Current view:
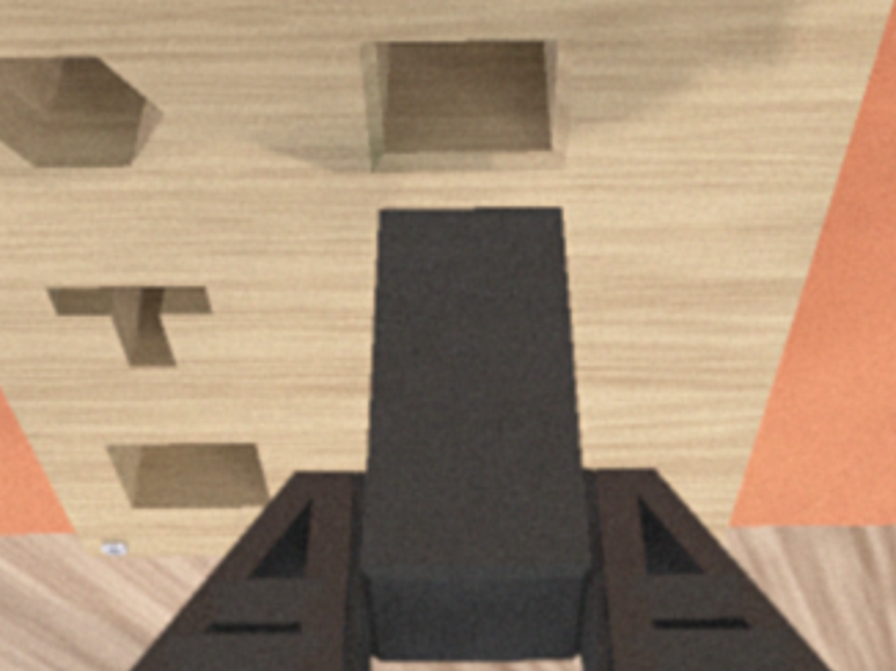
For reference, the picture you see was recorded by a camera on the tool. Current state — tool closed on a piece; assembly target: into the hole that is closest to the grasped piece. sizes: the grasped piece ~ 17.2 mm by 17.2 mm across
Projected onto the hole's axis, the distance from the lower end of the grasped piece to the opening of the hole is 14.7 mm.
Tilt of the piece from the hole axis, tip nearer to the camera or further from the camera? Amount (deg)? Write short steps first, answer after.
If it were straight, the piece would be seen about 57° from end-on
It's seen about 54° from end-on
Its tail end leans 57 - 54 = 3° nearer to the camera, so its tip points further from the camera
Answer: further, 3°
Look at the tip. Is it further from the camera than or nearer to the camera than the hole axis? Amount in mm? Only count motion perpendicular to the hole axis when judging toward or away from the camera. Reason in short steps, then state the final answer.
Tip at (470, 257), hole at (467, 109)
Gap along the axis ≈ 14.7 mm
Pushed straight in, it lands at (469, 139)
Its miss has a component of 29.5 px further from the camera
Scale that way ≈ 6.06 px/mm
Offset = 29.5 / 6.06 = 4.9 mm
Answer: further, 4.9 mm
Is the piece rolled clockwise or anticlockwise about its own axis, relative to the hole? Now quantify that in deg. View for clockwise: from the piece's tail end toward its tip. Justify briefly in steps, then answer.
Across its tip, its midline runs from (390, 258) to (551, 256)
Matched to the hole, that would run from (390, 258) to (551, 256)
So it's rolled about 0°
Answer: 0°
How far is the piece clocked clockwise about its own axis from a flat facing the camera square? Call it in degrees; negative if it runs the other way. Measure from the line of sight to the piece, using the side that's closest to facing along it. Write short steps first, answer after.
Across its tip, its midline runs from (390, 258) to (551, 256)
Square to the camera, that would run from (390, 258) to (551, 256)
So it's rolled about 0°
Answer: 0
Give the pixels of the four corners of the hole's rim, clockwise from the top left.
(374, 51), (559, 49), (552, 162), (384, 164)
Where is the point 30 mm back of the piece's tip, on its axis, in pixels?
(475, 559)
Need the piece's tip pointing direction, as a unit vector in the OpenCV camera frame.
[-0.01, -0.68, 0.73]
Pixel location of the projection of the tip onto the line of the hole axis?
(469, 229)
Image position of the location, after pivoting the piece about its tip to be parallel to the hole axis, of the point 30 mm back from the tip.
(475, 566)
